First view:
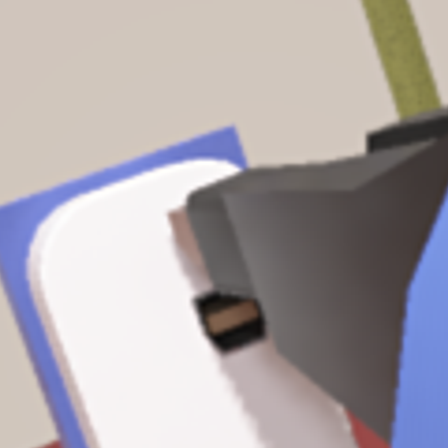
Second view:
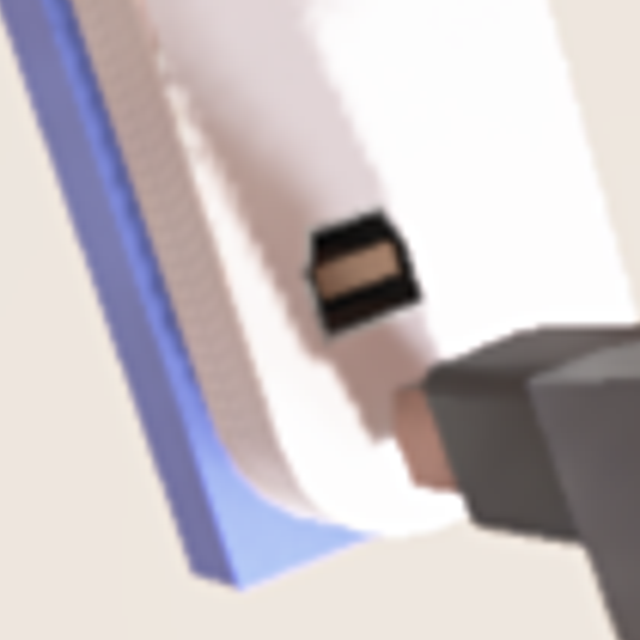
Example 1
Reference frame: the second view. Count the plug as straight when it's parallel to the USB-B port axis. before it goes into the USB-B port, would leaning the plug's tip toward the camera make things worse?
no
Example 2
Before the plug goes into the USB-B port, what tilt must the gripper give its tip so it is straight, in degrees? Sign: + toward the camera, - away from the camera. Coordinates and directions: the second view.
+4°
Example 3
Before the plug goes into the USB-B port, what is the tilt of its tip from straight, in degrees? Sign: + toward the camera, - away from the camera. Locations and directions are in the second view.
-4°
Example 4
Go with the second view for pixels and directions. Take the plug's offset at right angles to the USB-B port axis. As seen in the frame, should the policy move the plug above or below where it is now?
Above
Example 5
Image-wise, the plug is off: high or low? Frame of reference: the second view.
Low
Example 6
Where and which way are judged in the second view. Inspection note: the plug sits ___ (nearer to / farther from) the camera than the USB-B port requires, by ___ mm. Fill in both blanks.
Farther from, 5.1 mm
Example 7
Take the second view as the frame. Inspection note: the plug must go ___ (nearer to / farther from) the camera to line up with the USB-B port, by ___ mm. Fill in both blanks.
Nearer to, 5.1 mm
